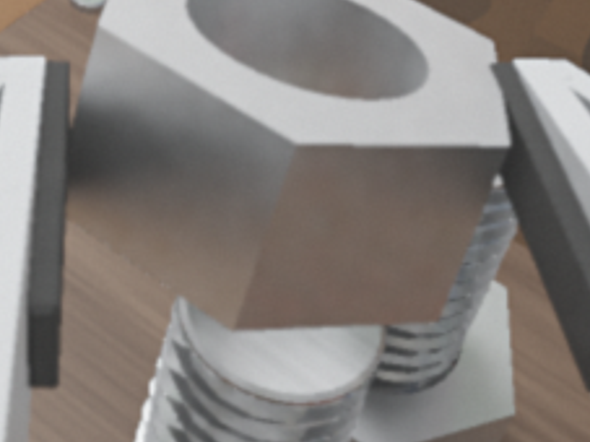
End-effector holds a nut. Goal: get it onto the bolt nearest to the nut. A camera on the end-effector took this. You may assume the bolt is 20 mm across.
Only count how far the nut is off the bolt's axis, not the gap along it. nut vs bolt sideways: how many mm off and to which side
5.5 mm, left

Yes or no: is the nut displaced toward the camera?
Yes

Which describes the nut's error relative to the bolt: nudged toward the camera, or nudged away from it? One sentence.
It's nudged toward the camera.

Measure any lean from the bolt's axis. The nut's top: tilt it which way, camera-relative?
Toward the camera.

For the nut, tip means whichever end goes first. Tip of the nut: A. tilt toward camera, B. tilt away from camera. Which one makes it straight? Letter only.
B

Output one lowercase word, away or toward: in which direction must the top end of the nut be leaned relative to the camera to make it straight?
toward
